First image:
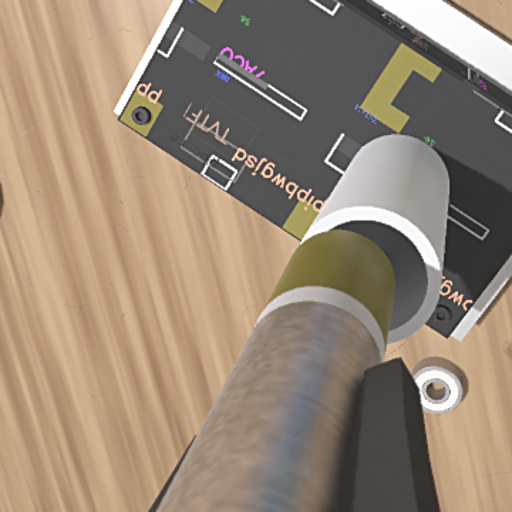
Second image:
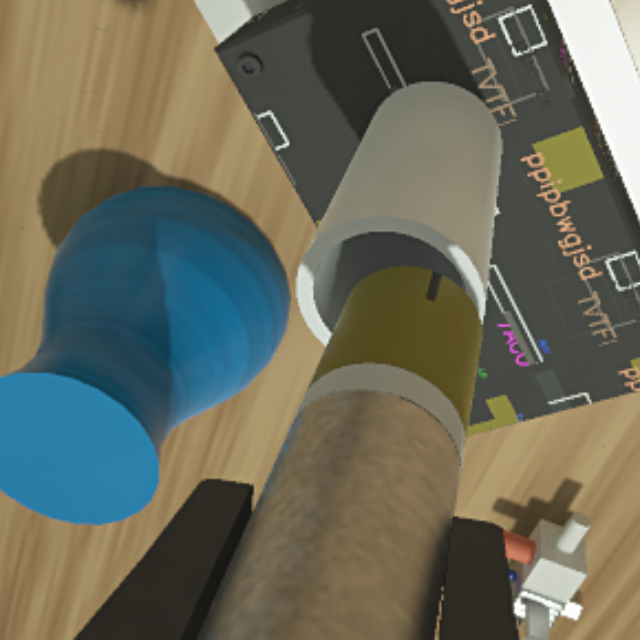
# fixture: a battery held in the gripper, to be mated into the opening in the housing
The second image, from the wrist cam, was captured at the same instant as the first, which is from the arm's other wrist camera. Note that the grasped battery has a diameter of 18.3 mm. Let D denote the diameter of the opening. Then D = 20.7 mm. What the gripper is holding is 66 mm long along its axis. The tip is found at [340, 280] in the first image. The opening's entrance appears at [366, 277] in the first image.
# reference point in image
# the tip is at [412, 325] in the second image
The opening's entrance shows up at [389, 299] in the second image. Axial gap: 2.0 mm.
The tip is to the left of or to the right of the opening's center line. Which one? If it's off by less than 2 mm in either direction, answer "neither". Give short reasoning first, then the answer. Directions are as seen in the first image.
Tip at [340, 280], opening at [366, 277]
Gap along the axis ≈ 2.0 mm
Pushed straight in, it lands at [343, 274]
Its miss has a component of 23.0 px left
Scale that way ≈ 5.93 px/mm
Offset = 23.0 / 5.93 = 3.9 mm
Final answer: Left

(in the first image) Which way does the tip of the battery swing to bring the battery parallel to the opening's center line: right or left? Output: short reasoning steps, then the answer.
Tip at [340, 280]
30 mm back along its center line: [300, 404]
If it were straight, that would be at [289, 401]
The difference has a component of 10.3 px right
At about 8.43 px/mm, that's 10.3 / 8.43 = 1.2 mm
Its back end leans asin(1.2 / 30) = 2° that way, so its tip points left
Final answer: Right
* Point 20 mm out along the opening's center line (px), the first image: [343, 346]
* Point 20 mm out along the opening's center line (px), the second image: [356, 411]
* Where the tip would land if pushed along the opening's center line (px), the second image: [414, 315]

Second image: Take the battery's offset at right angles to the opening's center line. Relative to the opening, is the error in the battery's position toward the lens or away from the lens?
Away from the lens

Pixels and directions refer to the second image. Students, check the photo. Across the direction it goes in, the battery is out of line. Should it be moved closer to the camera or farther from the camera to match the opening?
Closer

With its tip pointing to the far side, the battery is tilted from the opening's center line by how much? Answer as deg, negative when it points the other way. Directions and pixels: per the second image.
1
